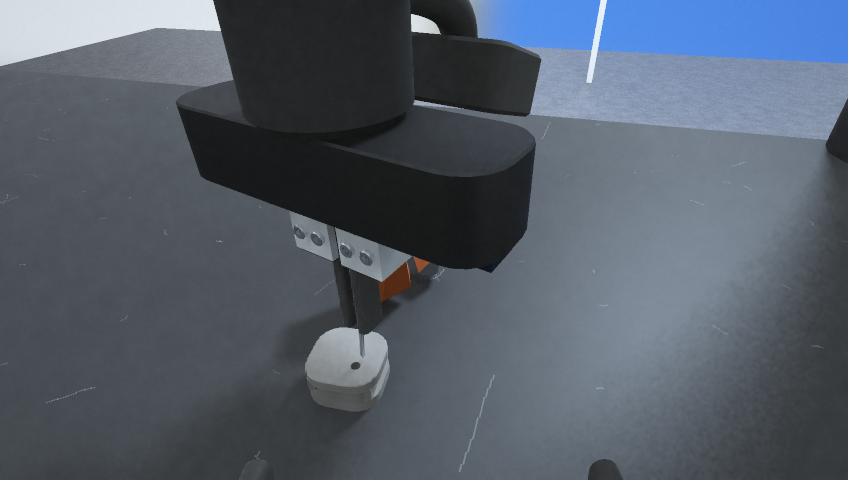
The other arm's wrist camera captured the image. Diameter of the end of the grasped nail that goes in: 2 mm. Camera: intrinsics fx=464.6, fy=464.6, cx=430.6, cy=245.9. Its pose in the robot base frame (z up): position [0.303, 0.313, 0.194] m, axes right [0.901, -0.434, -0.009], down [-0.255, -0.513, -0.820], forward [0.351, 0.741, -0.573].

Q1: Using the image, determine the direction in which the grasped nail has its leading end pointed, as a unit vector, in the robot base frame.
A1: [-0.03, 0.05, -1.00]
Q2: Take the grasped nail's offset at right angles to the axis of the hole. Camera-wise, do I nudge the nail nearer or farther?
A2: nearer
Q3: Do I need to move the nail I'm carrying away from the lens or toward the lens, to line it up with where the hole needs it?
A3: I need to move it toward the lens.
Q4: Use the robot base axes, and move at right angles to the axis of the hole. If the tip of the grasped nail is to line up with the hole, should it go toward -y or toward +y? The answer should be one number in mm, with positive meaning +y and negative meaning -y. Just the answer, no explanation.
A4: -2
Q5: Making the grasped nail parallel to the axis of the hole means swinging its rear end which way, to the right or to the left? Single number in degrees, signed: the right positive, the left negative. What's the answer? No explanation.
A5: -2.4
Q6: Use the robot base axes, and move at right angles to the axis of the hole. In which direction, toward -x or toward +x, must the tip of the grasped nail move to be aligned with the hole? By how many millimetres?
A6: 4 mm -x
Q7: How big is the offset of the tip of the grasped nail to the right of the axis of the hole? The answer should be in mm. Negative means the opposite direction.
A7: 3
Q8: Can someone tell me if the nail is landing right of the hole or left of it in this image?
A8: It's landing right of it.
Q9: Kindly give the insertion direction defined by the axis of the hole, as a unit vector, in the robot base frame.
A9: [0.00, 0.00, -1.00]
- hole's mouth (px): (355, 365)
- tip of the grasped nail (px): (363, 358)
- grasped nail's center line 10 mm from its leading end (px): (361, 342)
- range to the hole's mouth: 19.4 cm
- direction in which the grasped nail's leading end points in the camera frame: [-0.04, 0.80, 0.60]
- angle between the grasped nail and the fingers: 4.5°
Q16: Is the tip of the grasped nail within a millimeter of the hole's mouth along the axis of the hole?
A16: yes
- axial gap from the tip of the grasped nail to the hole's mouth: 1 mm
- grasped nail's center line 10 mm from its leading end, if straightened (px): (360, 341)
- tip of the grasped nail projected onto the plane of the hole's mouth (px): (363, 360)
